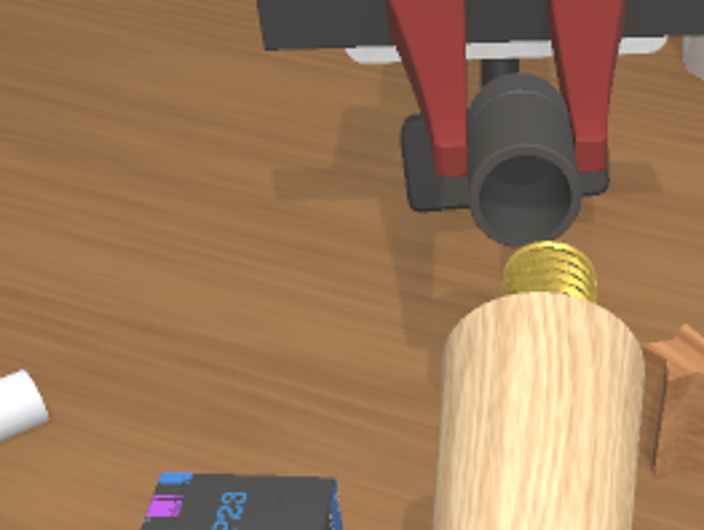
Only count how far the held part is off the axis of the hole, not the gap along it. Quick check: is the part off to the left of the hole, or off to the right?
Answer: It's off to the right.
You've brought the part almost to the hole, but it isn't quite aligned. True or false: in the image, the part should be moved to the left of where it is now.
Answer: True
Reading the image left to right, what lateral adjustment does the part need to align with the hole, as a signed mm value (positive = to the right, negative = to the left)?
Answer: -3 mm
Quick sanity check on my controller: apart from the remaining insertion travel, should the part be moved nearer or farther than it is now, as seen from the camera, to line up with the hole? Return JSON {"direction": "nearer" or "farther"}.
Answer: {"direction": "farther"}
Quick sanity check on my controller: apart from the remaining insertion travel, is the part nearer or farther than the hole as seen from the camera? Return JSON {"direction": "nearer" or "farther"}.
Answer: {"direction": "nearer"}
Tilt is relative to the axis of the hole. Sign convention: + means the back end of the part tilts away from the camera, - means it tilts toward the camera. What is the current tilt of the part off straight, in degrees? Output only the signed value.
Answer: +7
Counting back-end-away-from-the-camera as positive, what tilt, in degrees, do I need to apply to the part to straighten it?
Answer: -7 degrees
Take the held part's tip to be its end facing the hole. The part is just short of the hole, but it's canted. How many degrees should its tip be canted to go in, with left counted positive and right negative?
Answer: +7°
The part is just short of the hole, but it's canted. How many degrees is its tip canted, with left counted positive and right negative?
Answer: -7°
